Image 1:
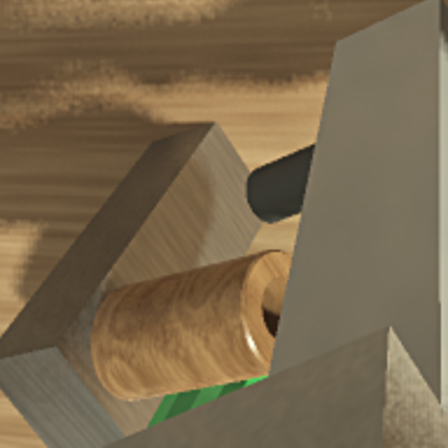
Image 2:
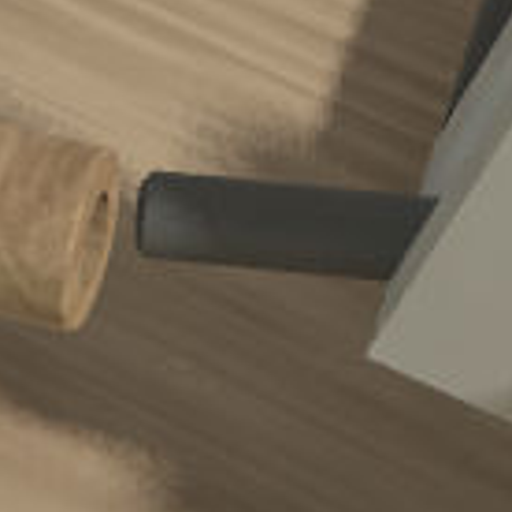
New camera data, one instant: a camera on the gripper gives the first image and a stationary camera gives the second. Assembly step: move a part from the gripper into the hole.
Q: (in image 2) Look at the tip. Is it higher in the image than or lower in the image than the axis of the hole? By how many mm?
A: higher, 3.2 mm
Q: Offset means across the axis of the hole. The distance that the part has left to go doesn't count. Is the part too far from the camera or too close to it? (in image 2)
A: Too far from the camera, by 14.7 mm.
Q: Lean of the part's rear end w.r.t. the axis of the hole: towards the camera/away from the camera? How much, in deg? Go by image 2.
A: away, 3 degrees
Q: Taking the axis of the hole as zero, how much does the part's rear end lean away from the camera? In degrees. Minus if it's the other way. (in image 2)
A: +3
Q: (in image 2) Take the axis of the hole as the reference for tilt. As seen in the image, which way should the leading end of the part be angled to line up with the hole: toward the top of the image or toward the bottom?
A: top
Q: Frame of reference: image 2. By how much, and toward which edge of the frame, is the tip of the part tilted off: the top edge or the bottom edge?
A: 7° toward the bottom edge
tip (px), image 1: [262, 196]
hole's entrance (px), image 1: [281, 308]
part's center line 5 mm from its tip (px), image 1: [288, 186]
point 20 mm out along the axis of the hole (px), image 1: [404, 282]
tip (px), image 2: [140, 213]
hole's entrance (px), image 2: [94, 240]
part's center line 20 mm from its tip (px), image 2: [362, 234]
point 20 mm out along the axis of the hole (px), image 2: [325, 293]
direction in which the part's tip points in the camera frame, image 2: [-0.98, -0.11, 0.14]
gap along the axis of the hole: 0.6 mm
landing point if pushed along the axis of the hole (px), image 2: [134, 212]
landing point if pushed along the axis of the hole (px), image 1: [259, 197]
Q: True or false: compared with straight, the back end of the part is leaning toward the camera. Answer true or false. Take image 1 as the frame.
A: true
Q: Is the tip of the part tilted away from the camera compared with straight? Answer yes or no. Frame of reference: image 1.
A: yes
